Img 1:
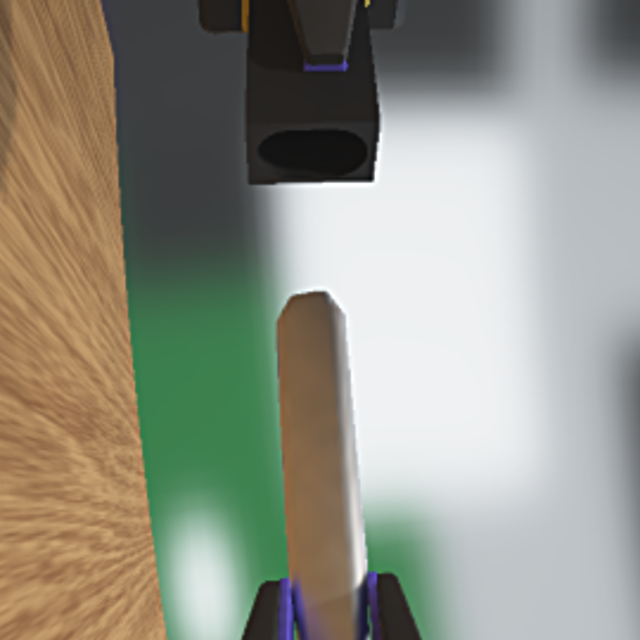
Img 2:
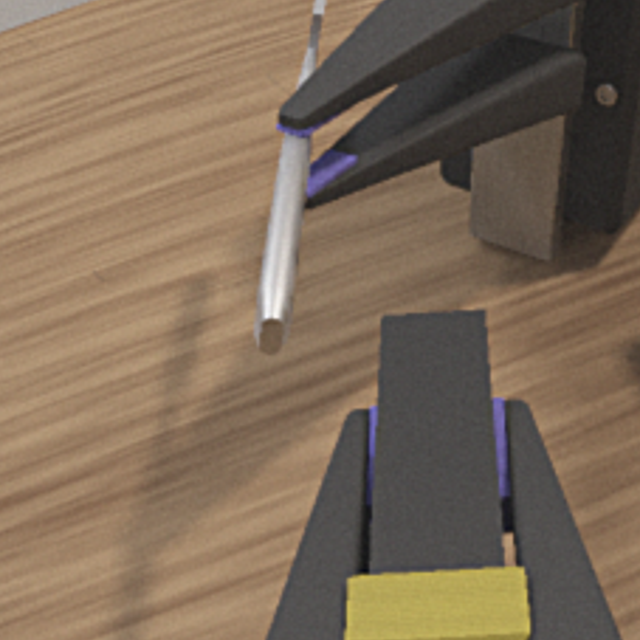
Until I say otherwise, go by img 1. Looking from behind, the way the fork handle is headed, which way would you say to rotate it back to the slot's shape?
Clockwise.

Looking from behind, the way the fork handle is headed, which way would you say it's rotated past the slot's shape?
Counterclockwise.

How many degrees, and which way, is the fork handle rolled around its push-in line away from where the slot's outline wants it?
14.9° counterclockwise.

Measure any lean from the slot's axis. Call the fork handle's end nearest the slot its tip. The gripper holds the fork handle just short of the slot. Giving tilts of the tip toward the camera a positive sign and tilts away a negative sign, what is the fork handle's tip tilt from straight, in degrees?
+2.2°

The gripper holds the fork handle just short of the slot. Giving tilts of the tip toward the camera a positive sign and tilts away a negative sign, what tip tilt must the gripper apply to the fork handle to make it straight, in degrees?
-2.2°

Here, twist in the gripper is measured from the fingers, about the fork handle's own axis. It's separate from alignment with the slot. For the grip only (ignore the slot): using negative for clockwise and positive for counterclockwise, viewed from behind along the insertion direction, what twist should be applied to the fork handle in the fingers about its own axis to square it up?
-9.8°

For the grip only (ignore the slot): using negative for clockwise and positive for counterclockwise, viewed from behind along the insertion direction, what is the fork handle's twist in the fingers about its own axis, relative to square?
9.8°

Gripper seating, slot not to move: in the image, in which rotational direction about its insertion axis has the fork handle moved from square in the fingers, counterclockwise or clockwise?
Counterclockwise

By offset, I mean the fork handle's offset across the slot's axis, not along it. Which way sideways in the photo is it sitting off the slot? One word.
left

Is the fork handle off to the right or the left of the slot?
It's off to the left.

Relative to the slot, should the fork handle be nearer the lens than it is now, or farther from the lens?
Nearer

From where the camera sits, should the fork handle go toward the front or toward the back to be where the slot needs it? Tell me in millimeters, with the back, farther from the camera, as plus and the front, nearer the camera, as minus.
-21 mm

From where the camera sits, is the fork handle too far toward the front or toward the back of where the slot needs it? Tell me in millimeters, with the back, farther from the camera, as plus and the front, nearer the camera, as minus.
+21 mm
